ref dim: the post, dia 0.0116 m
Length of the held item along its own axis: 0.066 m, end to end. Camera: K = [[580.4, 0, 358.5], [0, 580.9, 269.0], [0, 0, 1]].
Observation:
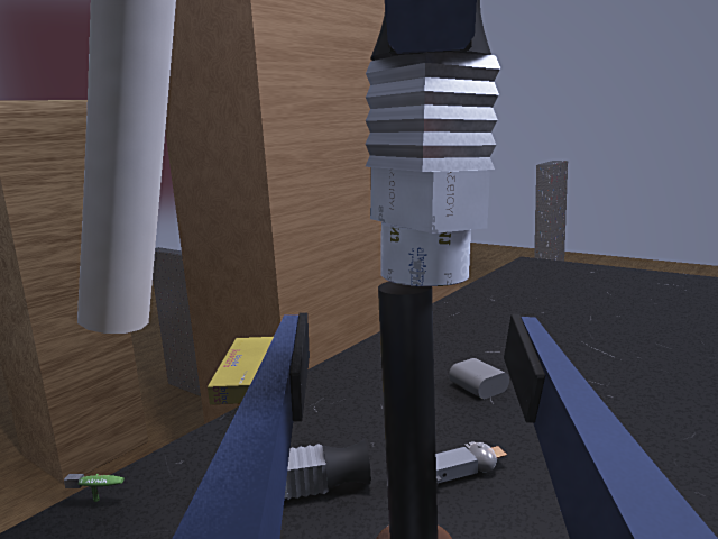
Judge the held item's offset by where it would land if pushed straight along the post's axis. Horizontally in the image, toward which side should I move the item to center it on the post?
The left.
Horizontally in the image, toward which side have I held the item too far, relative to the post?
The right.
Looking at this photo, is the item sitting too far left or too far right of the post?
It's sitting too far right.
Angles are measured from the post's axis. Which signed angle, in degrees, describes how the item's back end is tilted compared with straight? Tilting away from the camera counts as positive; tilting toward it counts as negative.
+2°
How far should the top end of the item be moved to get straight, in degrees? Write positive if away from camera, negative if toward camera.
-2°
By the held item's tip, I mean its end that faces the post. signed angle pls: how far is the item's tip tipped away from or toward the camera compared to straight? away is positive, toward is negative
-2°
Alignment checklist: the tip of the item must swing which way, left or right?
right
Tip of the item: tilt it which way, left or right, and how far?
3° to the right
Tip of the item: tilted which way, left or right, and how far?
3° to the left
